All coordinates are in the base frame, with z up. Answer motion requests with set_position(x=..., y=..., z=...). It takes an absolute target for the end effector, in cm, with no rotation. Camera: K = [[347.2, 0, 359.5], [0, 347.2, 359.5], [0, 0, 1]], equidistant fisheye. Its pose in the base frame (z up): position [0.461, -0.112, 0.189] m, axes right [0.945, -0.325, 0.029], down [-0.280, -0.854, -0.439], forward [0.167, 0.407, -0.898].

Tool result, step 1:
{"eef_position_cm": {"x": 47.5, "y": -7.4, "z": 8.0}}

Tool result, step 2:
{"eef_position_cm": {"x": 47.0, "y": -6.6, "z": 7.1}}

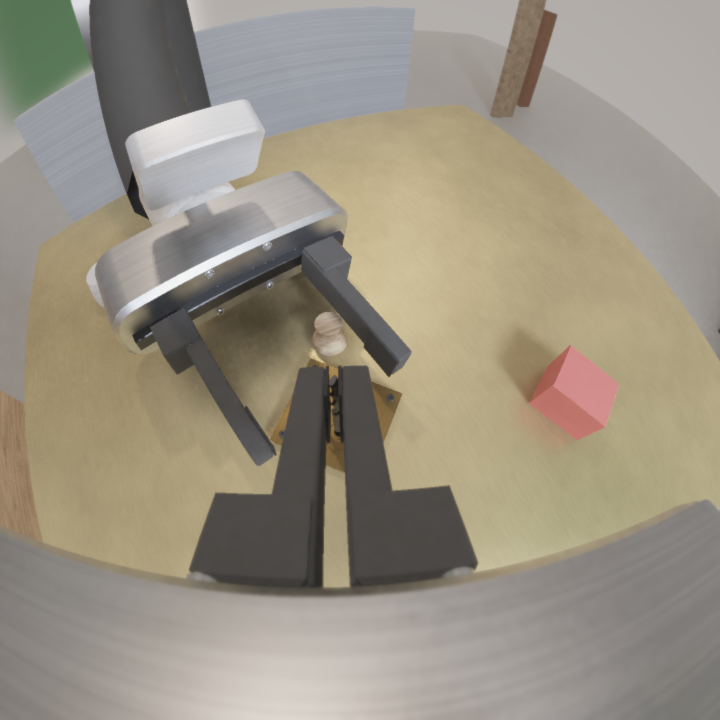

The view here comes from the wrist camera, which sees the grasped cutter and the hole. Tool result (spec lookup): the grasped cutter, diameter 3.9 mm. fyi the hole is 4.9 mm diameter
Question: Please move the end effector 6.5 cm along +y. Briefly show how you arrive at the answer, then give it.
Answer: Now at {"x": 47.0, "y": -6.6, "z": 7.1}
Move by {"x": 0.0, "y": 6.5, "z": 0.0}
x: 47.0 + 0.0 = 47.0
y: -6.6 + 6.5 = -0.1
z: 7.1 + 0.0 = 7.1
Answer: set_position(x=47.0, y=-0.1, z=7.1)
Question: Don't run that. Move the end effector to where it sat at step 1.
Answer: set_position(x=47.5, y=-7.4, z=8.0)
